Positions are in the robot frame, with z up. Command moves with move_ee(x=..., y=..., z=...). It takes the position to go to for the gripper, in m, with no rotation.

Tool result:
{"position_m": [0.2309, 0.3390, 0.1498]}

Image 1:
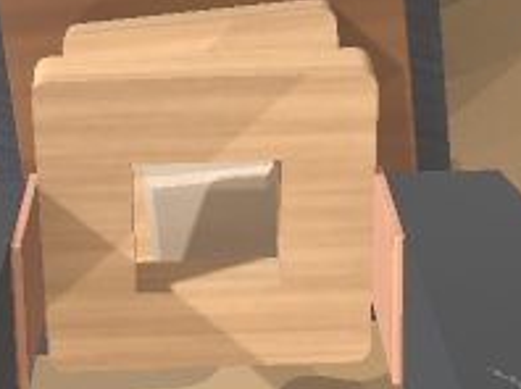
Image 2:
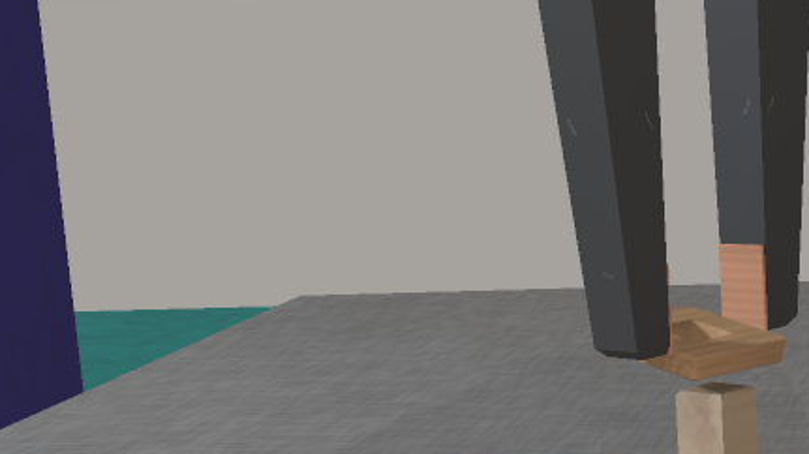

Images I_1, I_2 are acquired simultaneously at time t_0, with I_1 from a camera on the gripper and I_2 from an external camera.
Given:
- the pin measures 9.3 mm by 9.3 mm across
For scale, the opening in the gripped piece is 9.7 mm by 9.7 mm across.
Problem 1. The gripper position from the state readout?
[0.2309, 0.3390, 0.1498]
